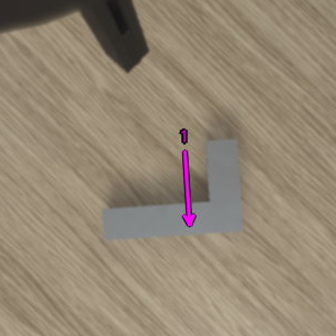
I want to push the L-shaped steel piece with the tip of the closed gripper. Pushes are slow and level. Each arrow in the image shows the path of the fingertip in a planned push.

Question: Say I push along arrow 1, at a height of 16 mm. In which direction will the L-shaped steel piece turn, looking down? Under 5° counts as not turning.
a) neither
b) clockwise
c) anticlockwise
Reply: a

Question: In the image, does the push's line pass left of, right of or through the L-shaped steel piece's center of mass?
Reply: Through it
